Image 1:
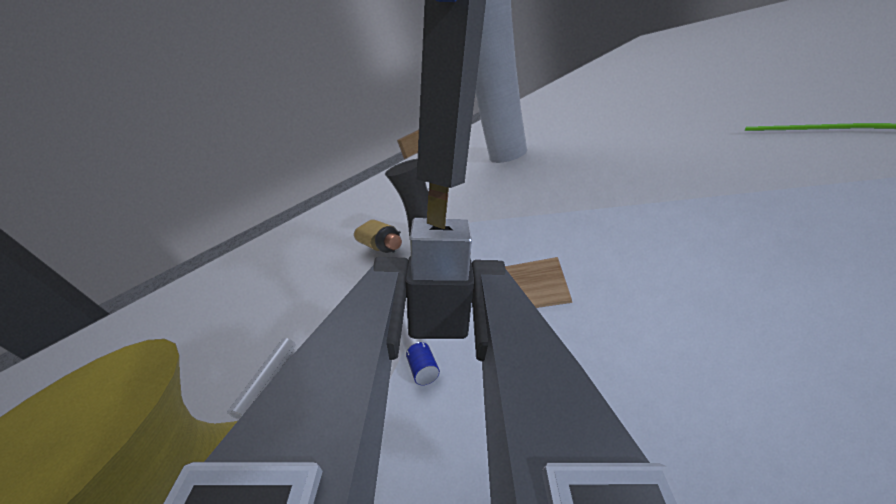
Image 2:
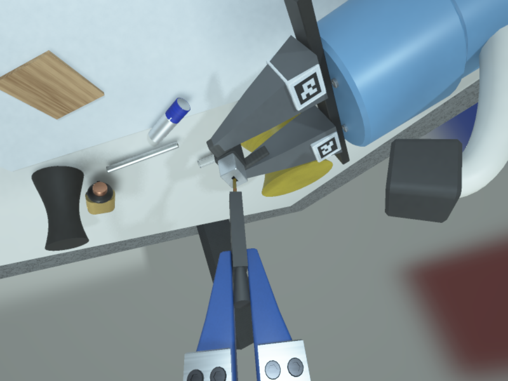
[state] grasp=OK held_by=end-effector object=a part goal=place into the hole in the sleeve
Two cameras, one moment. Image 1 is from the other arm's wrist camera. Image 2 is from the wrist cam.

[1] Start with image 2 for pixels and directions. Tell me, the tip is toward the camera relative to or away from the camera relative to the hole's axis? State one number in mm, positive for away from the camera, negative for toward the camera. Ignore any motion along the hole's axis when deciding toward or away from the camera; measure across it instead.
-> +1.2

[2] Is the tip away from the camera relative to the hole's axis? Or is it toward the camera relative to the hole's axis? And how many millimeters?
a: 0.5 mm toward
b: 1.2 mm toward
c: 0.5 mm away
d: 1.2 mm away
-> d

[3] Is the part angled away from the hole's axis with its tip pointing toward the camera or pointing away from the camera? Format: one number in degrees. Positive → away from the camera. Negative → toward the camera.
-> +1

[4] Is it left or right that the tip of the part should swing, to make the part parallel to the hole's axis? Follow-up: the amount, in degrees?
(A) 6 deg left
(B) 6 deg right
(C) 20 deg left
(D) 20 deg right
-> A

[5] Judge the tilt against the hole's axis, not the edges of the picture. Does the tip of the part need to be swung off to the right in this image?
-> No.

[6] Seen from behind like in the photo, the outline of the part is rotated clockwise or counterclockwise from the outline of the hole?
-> clockwise

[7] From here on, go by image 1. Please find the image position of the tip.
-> (437, 225)

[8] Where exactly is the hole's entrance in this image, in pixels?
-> (441, 228)

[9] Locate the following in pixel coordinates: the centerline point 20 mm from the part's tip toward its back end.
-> (444, 142)

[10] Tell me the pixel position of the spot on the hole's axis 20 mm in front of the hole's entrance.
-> (443, 146)

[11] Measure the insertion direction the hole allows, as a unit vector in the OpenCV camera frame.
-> [-0.05, 0.84, 0.54]

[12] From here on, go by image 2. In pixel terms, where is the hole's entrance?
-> (234, 179)

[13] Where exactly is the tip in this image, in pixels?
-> (234, 181)

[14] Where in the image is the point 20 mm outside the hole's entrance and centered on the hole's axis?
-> (240, 207)

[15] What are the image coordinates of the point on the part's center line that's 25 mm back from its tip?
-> (236, 217)

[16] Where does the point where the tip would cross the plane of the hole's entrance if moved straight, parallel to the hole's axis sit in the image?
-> (234, 180)

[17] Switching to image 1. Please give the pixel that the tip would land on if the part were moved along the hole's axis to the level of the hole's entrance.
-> (437, 226)

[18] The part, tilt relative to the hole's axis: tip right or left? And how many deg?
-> 3 deg left

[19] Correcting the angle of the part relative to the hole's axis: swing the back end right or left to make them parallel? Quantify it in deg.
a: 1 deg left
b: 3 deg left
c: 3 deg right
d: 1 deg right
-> b
